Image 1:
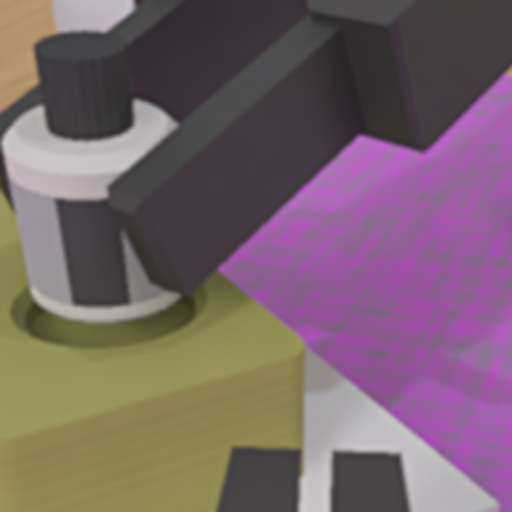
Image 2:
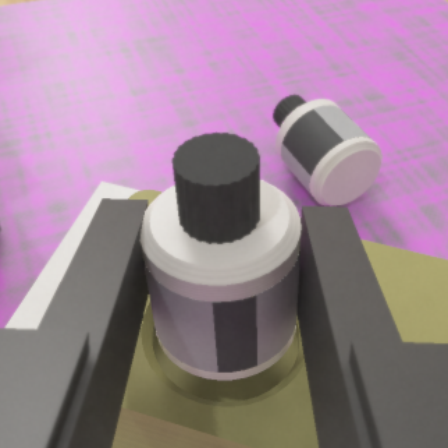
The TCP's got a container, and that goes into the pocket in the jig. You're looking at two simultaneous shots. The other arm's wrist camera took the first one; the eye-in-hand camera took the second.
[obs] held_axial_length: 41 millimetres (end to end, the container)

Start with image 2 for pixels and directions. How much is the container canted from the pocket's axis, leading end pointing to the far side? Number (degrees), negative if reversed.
-4
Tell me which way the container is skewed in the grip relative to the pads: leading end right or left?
Right
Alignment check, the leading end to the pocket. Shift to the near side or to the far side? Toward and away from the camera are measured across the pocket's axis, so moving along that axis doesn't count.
Far side
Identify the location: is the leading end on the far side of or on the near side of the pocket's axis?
Near side
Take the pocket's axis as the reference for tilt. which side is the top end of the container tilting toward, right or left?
left
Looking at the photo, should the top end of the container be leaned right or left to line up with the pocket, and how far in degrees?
Right, 4°
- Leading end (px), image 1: [113, 287]
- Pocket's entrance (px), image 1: [110, 301]
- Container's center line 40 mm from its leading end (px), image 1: [81, 50]
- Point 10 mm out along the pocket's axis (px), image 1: [103, 247]
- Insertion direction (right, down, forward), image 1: [-0.01, 0.83, 0.56]
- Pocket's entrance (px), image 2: [226, 328]
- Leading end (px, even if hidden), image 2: [226, 325]
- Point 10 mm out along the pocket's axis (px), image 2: [227, 297]
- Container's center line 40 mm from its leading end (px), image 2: [216, 162]
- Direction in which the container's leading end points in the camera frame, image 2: [0.03, 0.76, 0.65]
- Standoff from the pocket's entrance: 0.0022 m
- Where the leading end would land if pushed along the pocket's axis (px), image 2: [226, 332]
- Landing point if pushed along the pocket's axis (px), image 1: [115, 299]
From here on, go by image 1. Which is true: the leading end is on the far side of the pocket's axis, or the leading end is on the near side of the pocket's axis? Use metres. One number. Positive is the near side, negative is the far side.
-0.0006
